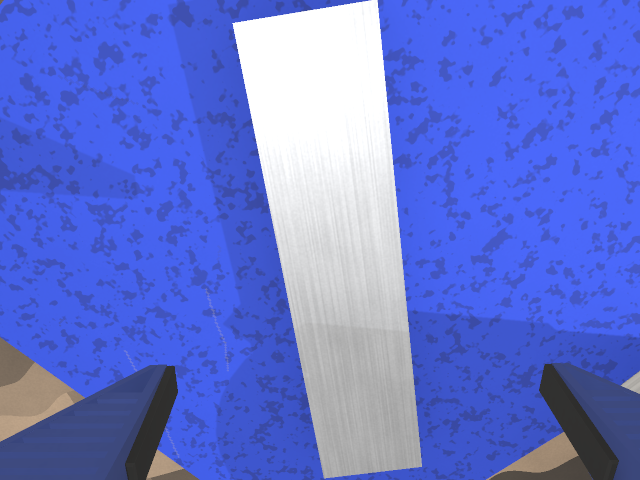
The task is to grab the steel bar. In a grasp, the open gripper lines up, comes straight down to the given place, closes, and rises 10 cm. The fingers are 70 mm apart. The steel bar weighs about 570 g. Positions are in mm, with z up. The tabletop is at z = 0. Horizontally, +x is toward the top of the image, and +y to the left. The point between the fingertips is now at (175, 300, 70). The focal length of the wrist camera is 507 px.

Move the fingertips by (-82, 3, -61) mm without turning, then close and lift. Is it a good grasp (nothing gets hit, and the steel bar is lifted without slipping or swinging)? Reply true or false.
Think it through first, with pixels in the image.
Open fingertips: (236, 451) and (427, 450)
Their height above the table: 9 mm
Way in: clear.
The fingers overlap it by 4 mm from their tips.
Width at the pads: 35 mm
Once gripped, the pads press on it head-on.
Weight: about 570 g
Center of mass: (344, 277), 71 mm horizontally from the middle of where it's gripped
That's more twist than the pads can resist.
Answer: false

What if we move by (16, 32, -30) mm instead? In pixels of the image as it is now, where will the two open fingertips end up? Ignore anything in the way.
(61, 241) and (362, 240)

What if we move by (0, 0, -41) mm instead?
(215, 279) and (477, 278)

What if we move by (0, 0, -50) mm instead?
(221, 263) and (468, 263)

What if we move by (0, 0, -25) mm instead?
(202, 311) and (498, 310)
